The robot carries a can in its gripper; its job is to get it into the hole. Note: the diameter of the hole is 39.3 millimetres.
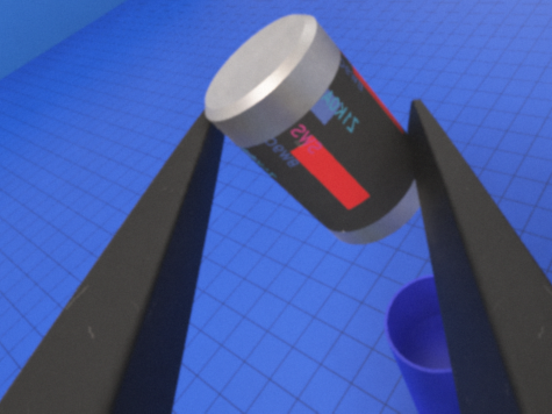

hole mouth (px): (436, 319)
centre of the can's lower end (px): (380, 196)
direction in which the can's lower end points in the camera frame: [0.60, 0.64, 0.48]
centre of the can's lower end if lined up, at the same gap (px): (395, 185)
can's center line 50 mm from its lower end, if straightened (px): (332, 54)
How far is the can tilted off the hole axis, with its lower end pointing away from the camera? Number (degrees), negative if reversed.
-2
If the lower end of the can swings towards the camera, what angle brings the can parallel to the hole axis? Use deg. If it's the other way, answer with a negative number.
-2
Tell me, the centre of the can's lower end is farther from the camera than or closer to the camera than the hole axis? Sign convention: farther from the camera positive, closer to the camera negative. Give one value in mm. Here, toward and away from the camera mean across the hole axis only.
-2.5
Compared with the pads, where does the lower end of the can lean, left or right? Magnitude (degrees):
right, 37°
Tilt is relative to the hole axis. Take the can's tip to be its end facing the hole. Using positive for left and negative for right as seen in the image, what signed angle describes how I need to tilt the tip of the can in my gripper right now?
19°
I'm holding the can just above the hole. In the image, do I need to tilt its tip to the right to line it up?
No
